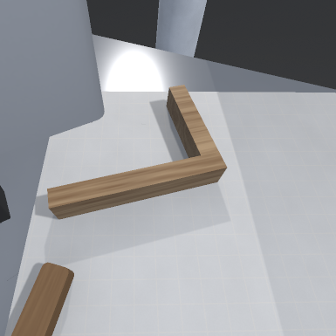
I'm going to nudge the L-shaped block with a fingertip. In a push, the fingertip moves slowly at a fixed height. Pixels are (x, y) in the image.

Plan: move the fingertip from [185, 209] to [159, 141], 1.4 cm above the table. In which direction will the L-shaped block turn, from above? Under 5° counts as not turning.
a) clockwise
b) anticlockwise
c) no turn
b
